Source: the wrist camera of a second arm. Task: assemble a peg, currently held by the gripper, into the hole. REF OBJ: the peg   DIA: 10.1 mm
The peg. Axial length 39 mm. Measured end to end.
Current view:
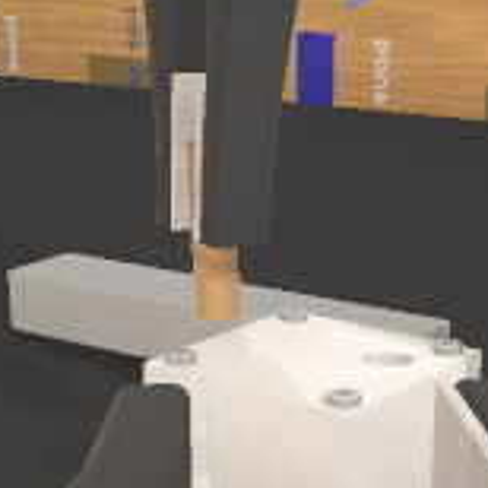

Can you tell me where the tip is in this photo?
(218, 313)

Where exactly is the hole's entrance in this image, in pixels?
(387, 357)

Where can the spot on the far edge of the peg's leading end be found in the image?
(219, 307)

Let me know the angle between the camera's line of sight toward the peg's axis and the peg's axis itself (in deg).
73 degrees

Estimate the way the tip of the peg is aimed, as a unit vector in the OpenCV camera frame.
[0.03, 0.90, 0.43]

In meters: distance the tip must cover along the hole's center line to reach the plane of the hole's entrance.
0.0020 m

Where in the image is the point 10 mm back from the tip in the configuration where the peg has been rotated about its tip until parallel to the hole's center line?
(218, 271)

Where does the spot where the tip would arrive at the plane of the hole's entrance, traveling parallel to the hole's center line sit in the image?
(218, 322)

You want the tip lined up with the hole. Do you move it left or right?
right

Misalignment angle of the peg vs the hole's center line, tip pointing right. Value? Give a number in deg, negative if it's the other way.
3

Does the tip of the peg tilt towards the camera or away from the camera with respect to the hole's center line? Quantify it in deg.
away, 1 degree

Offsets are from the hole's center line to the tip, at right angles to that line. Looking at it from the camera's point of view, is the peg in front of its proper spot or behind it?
behind

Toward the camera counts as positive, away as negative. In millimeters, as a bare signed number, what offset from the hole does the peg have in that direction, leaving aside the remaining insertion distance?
-24.1
